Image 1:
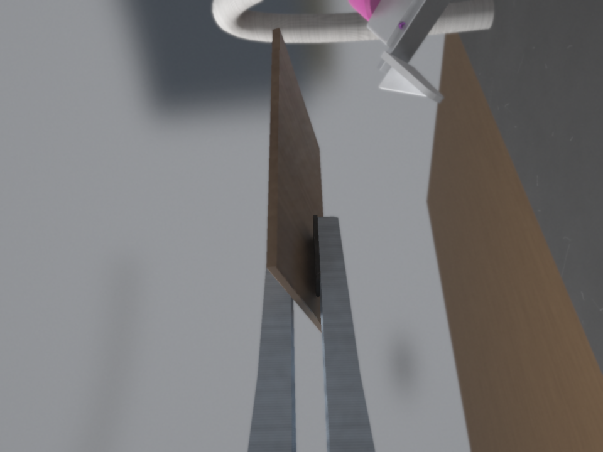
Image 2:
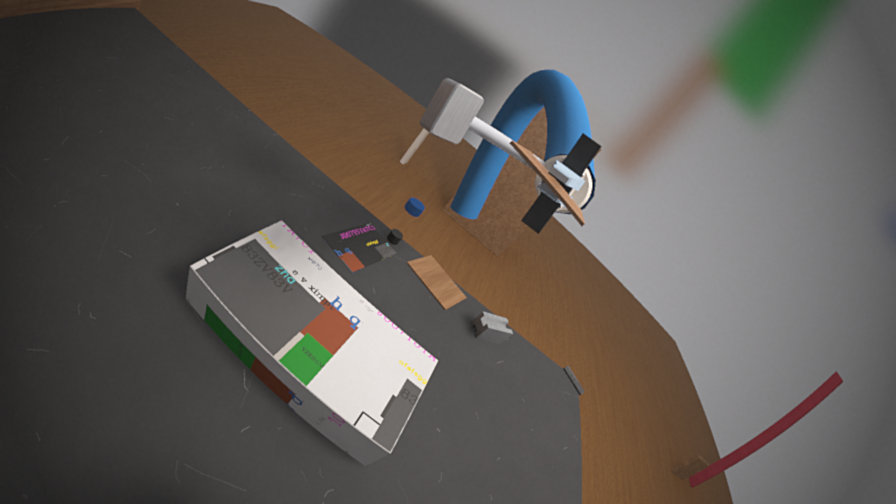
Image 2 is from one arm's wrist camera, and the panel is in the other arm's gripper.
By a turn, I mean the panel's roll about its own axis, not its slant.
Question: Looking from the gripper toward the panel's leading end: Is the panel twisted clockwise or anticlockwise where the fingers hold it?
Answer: anticlockwise
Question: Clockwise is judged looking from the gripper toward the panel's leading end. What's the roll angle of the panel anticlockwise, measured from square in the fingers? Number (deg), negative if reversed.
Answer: 13
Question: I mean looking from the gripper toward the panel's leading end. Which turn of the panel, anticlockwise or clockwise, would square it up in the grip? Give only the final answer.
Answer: clockwise
